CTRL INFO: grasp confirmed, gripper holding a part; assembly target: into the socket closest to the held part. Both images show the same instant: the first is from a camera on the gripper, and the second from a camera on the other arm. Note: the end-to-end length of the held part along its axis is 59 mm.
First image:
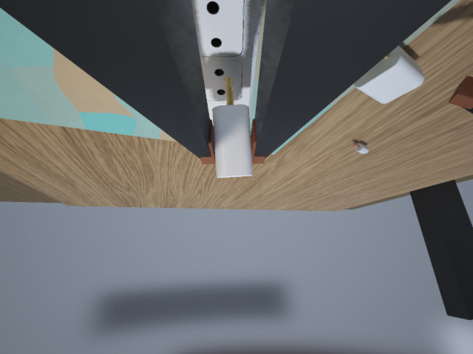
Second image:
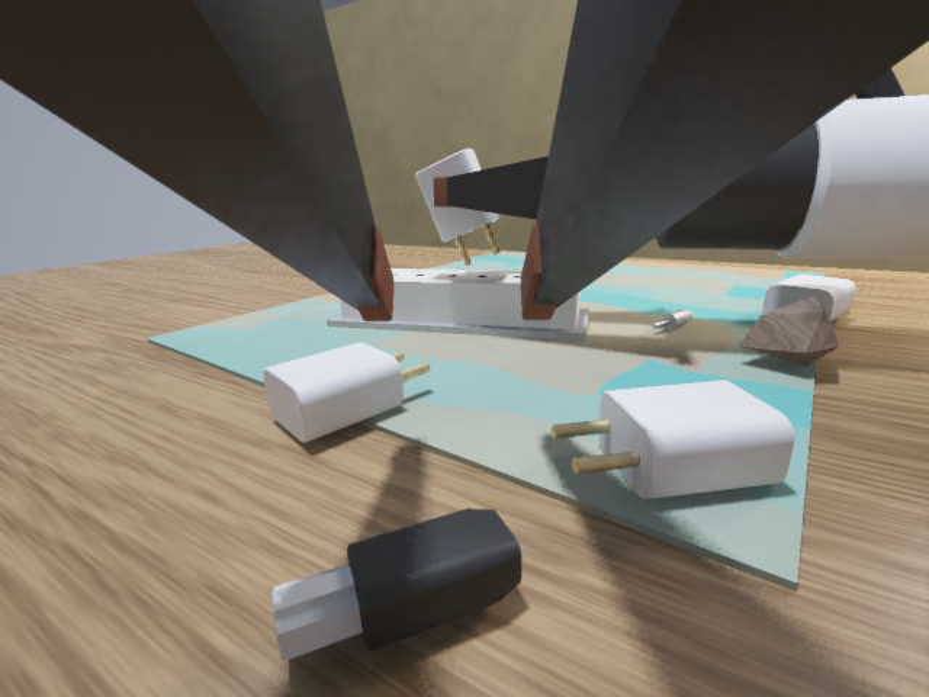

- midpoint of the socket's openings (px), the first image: [220, 83]
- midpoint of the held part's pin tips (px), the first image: [228, 83]
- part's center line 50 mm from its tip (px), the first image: [233, 161]
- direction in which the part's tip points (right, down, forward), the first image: [-0.06, -1.00, -0.03]
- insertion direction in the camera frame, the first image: [-0.04, -0.94, 0.33]
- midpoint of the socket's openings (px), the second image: [467, 275]
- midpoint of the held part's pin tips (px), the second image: [482, 259]
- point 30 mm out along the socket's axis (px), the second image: [466, 226]
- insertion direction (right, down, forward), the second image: [0.03, 0.94, 0.33]
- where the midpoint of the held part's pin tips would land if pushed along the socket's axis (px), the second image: [483, 278]
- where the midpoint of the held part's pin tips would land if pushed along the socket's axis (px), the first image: [228, 70]

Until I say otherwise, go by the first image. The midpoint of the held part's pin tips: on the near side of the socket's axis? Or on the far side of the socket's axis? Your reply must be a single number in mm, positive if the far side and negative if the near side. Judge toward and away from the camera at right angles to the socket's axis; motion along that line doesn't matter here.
-11.7

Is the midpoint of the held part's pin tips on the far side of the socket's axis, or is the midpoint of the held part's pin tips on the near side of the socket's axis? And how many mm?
near side, 11.7 mm

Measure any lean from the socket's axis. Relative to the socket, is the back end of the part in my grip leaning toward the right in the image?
Yes

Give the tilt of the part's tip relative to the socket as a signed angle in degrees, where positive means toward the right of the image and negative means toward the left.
-2°

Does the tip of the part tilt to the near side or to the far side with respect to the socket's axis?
near side

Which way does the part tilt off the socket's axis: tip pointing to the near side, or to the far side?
near side
